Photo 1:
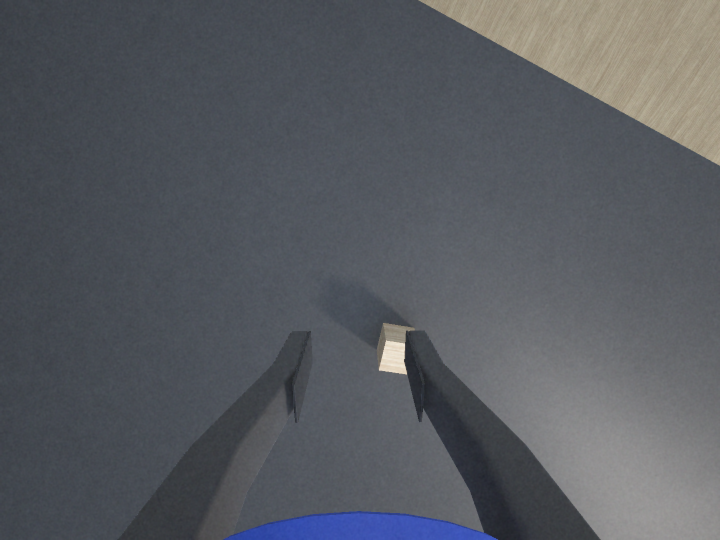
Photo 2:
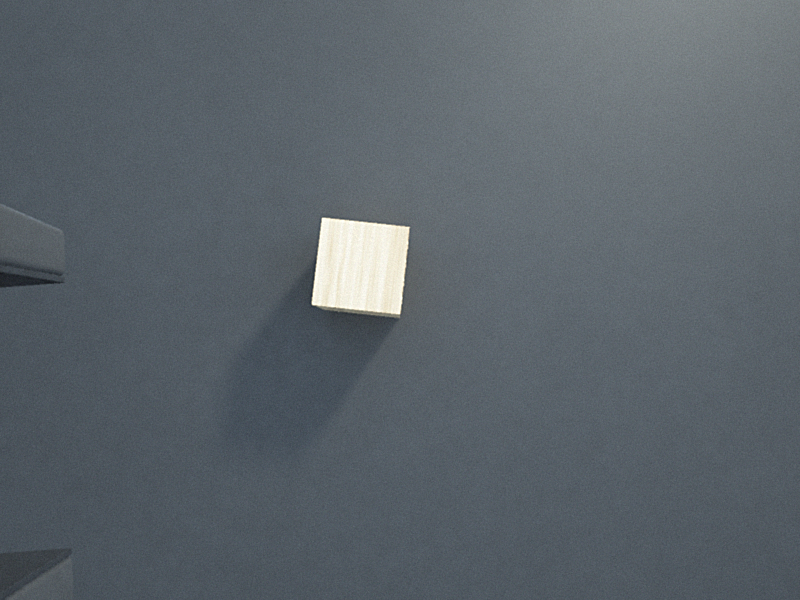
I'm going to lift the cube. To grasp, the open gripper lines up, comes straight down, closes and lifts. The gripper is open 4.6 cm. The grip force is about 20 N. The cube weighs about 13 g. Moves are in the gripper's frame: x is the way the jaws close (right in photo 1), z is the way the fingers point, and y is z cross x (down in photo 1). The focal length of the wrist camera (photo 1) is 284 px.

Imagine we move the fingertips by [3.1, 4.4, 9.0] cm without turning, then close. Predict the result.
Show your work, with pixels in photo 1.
Open fingertips: [367, 330] and [421, 330]
Their height above the table: 0.8 cm
Way in: clear.
The fingers overlap it by 2.0 cm from their tips.
Width at the pads: 2.8 cm
Once gripped, the pads press on it head-on.
Weight: about 13 g
Center of mass: [397, 348], 1.1 cm horizontally from the middle of where it's gripped
The pads can hold that.
Answer: It's held firmly, and lifts cleanly.
